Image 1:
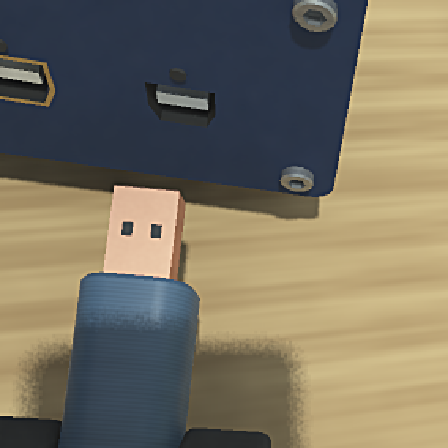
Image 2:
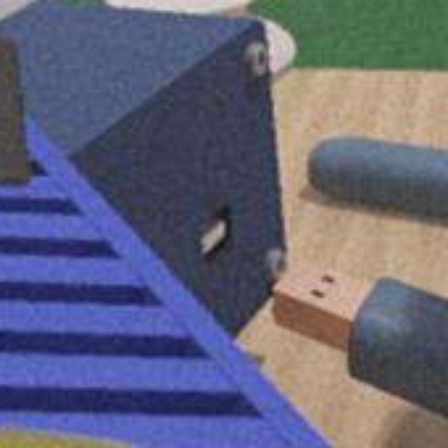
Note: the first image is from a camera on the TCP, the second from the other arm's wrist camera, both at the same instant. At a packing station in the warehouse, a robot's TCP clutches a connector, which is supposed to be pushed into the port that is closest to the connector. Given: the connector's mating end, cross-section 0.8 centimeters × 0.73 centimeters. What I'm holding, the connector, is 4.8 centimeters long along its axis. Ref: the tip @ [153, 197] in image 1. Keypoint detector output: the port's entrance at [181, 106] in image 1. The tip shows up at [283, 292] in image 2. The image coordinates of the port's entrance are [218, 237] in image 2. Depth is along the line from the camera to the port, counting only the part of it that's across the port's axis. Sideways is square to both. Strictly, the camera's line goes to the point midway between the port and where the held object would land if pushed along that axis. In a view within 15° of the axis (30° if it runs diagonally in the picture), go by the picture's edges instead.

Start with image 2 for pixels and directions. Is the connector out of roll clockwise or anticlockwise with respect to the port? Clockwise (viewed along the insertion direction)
Anticlockwise

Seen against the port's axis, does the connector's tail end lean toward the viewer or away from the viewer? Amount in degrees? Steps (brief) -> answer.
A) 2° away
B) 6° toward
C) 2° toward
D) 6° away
If it were straight, the connector would be seen about 67° from end-on
It's seen about 73° from end-on
Its tail end leans 73 - 67 = 6° away from the viewer, so its tip points toward the viewer
Answer: D

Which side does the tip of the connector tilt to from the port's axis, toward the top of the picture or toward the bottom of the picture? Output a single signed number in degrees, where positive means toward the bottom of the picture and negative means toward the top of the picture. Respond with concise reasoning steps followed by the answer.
Tip at [283, 292]
20 mm back along its center line: [423, 348]
If it were straight, that would be at [424, 325]
The difference has a component of 22.4 px toward the bottom of the picture
At about 7.85 px/mm, that's 22.4 / 7.85 = 2.9 mm
Its tail end leans asin(2.9 / 20) = 8° that way, so its tip points toward the top of the picture
Answer: -8
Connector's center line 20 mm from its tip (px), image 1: [135, 347]
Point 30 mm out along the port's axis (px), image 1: [147, 318]
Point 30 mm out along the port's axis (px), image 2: [420, 281]
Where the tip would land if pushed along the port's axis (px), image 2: [213, 275]
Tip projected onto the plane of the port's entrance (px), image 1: [165, 125]
